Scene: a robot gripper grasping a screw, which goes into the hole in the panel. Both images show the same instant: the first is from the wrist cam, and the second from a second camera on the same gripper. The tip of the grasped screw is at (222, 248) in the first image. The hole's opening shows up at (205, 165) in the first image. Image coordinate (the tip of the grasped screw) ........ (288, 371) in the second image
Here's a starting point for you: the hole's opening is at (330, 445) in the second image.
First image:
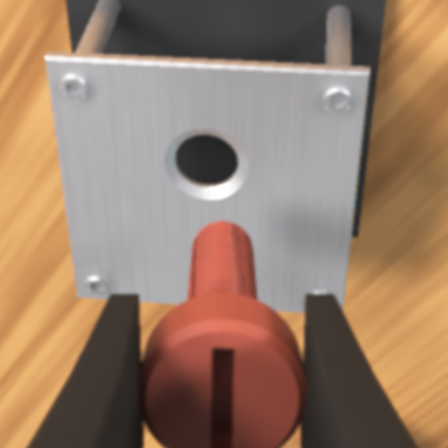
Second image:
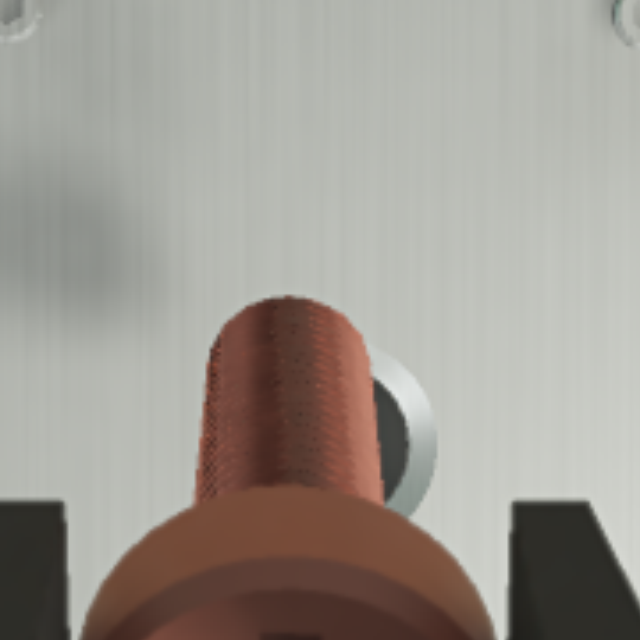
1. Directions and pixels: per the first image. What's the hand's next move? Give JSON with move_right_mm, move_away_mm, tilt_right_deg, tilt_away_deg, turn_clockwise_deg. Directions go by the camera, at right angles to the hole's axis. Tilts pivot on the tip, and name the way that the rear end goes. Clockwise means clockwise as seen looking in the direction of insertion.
{"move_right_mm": -6.1, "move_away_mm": -5.1, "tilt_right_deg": -2, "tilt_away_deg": 20, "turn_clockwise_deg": 0}
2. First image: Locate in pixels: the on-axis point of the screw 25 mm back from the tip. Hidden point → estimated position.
(222, 299)
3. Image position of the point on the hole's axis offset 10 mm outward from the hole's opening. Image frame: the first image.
(200, 193)
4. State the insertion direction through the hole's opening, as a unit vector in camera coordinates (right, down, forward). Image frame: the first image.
[0.10, -0.64, 0.76]
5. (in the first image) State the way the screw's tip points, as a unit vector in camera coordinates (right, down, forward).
[0.00, -0.35, 0.94]
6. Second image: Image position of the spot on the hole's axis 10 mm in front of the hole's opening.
(345, 449)
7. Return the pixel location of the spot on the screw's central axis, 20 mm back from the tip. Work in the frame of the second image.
(288, 475)
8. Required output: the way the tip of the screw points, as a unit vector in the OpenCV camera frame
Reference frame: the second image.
[0.00, -0.35, 0.94]
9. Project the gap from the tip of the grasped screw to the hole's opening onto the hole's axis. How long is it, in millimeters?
19.4 mm
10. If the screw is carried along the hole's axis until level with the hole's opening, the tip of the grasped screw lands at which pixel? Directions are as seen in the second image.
(263, 371)
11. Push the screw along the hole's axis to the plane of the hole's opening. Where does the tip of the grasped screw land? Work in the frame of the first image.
(231, 189)
